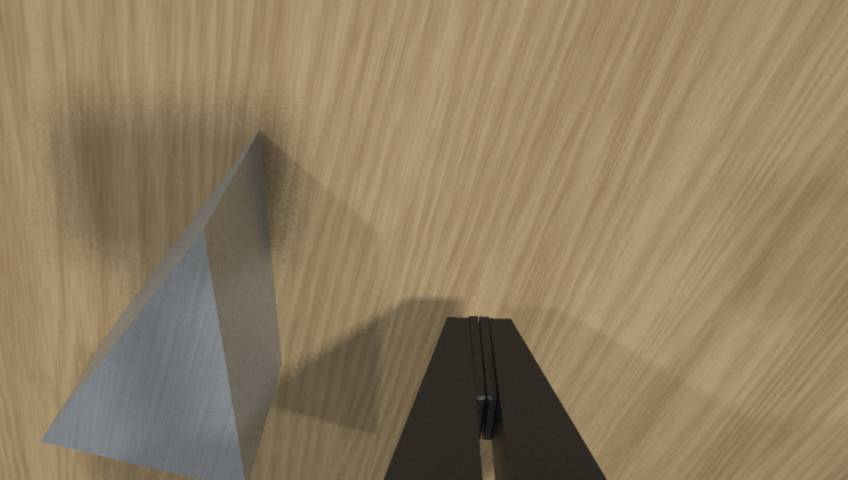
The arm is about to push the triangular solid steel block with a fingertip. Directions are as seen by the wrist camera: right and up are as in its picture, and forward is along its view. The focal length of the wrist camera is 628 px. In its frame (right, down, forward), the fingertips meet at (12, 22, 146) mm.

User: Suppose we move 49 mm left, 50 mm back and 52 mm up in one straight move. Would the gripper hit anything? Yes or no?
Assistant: No
